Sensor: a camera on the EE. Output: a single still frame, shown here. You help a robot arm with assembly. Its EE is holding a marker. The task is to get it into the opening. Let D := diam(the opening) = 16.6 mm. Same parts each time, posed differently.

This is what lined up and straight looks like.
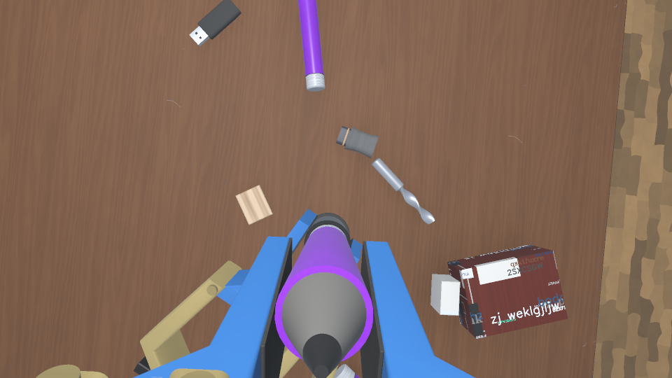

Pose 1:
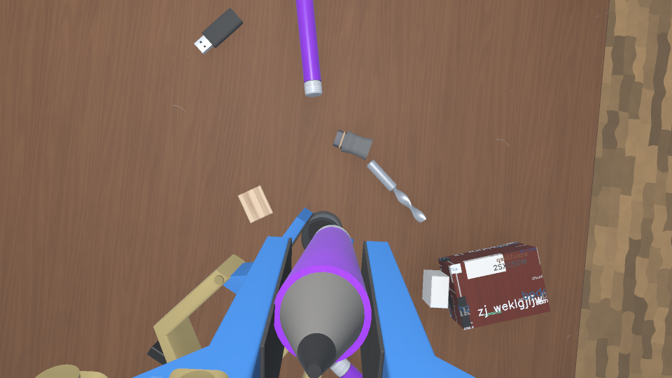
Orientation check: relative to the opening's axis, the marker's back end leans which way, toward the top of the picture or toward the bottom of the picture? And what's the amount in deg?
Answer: 0 deg

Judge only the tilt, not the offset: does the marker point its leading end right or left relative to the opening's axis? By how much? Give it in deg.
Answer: right, 1 deg

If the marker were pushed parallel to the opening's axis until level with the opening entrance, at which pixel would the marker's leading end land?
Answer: (331, 238)

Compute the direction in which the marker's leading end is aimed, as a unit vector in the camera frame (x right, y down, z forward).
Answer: [0.02, 0.02, 1.00]

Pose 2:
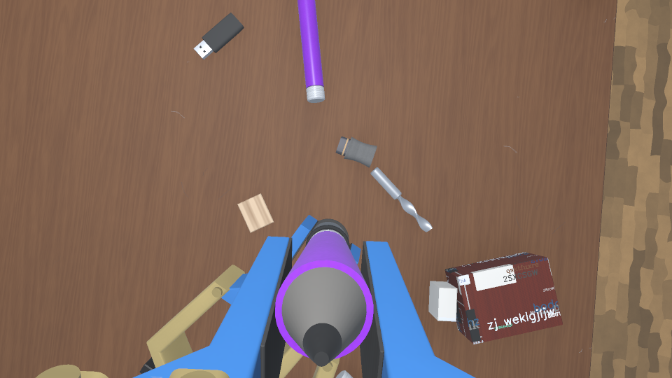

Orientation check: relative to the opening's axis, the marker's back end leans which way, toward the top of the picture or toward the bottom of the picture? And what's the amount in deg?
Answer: 0 deg

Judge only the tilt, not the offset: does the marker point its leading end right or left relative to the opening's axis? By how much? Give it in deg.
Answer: 0 deg

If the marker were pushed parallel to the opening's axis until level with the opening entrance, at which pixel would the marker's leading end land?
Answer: (327, 246)

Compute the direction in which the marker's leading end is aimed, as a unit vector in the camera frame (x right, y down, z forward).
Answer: [-0.01, 0.05, 1.00]

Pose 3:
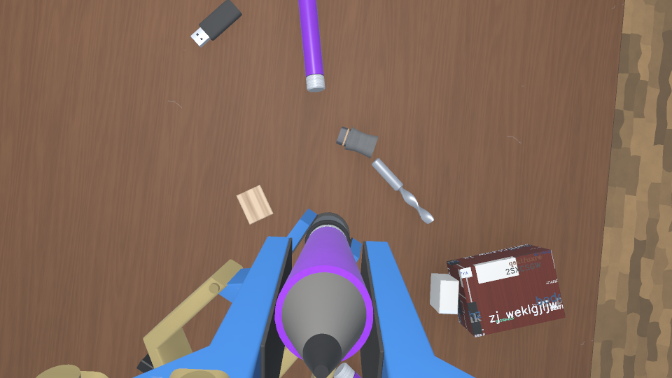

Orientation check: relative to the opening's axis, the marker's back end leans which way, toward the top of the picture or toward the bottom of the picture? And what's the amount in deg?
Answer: 0 deg

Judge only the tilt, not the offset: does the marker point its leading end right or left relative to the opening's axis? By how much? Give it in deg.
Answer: 0 deg

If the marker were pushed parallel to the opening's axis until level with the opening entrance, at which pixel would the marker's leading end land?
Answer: (327, 242)

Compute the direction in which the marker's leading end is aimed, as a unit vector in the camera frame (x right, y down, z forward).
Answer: [-0.01, 0.02, 1.00]

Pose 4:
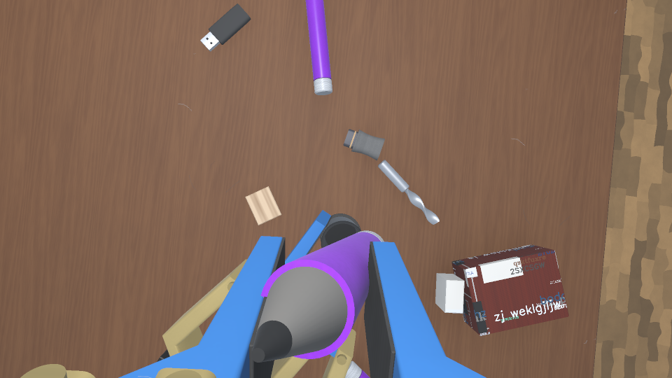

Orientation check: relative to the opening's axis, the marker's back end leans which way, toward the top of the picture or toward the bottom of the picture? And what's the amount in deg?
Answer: up, 2 deg

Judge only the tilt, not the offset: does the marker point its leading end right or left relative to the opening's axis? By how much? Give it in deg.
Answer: right, 11 deg

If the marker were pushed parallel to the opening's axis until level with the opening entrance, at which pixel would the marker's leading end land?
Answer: (364, 246)

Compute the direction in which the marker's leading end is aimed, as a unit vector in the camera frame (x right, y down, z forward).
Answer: [0.18, 0.05, 0.98]

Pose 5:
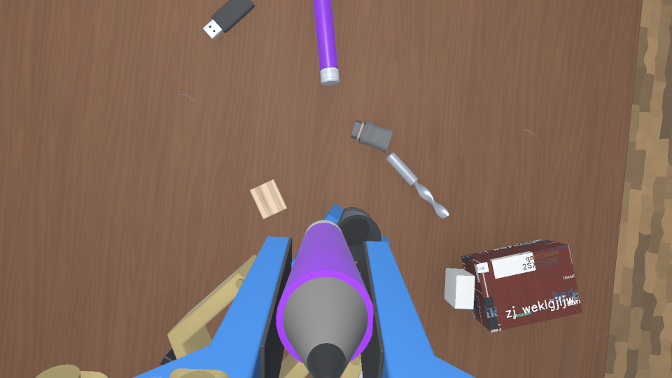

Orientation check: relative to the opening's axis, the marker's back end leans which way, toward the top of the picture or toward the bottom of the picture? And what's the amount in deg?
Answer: down, 1 deg

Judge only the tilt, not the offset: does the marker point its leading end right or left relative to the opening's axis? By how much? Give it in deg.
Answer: left, 1 deg

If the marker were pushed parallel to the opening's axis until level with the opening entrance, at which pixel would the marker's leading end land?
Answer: (323, 239)

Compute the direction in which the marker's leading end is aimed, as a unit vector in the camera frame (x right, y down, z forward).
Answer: [-0.02, -0.01, 1.00]

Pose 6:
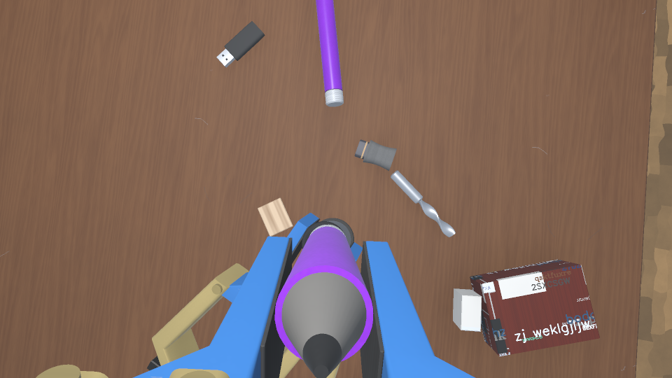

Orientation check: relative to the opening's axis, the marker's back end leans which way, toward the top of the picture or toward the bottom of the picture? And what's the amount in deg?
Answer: down, 3 deg

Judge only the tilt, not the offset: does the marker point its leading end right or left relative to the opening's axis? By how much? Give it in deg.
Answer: left, 5 deg

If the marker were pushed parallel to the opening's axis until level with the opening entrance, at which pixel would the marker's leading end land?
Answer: (328, 243)

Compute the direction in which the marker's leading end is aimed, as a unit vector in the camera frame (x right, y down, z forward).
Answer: [-0.01, 0.02, 1.00]

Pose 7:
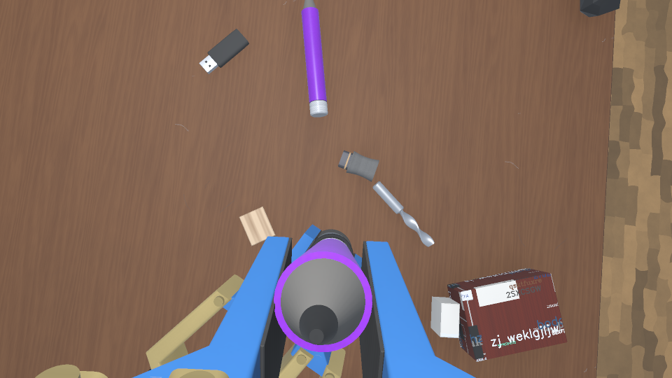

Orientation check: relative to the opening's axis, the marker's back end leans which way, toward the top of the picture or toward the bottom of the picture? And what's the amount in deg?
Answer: 0 deg

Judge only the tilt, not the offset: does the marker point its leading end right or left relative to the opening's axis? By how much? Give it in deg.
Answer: right, 1 deg

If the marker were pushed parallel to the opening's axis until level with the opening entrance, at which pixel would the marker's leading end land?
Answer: (330, 256)

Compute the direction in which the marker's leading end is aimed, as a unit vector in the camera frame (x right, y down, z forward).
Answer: [0.01, 0.10, 1.00]
